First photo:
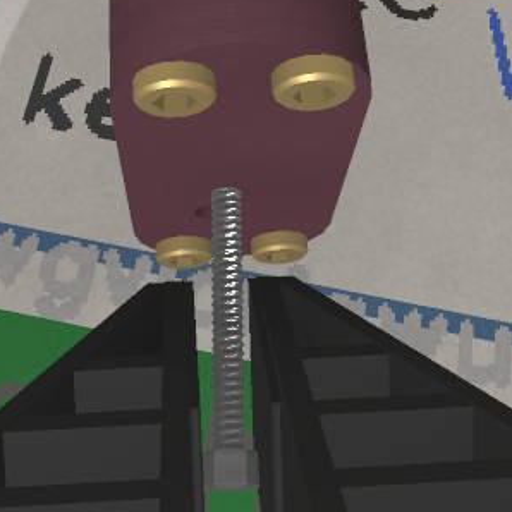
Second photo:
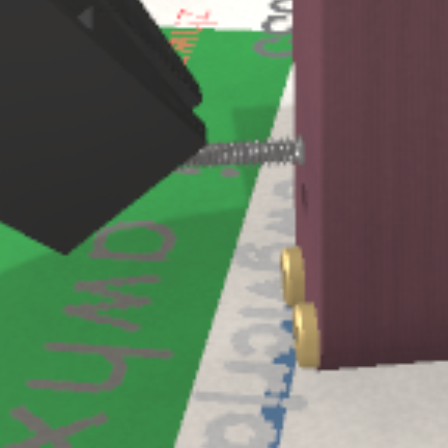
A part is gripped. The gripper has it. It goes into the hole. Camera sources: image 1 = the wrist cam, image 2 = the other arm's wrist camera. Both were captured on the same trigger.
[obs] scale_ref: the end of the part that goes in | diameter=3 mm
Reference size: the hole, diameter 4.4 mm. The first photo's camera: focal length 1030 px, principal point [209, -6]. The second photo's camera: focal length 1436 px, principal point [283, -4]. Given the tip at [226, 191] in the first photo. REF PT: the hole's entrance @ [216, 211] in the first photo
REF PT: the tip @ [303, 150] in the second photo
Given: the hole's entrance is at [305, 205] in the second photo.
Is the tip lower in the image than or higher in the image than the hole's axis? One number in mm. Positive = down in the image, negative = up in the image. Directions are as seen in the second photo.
-5.3

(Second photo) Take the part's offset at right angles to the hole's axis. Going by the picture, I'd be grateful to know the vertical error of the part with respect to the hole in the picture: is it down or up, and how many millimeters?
Up, 5.3 mm

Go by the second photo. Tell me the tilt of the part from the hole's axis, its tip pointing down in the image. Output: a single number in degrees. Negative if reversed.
1.4

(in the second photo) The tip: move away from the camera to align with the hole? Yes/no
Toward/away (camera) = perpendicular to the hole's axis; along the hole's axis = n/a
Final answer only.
Yes

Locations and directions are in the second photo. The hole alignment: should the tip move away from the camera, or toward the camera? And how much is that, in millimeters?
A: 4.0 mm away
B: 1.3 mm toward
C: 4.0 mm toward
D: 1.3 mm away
A

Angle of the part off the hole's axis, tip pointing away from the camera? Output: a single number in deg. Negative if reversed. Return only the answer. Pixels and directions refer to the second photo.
-2.6

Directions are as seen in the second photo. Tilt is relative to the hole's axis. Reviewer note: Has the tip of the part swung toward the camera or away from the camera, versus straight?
The tip has swung 2.6° toward the camera.
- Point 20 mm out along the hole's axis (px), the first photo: [228, 422]
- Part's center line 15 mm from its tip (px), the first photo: [228, 353]
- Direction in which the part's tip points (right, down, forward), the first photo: [0.00, -0.86, 0.51]
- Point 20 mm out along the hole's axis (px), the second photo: [103, 219]
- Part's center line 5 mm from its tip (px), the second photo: [252, 153]
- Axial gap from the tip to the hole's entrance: 0.2 mm
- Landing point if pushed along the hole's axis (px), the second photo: [305, 150]
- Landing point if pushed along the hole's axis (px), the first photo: [226, 189]
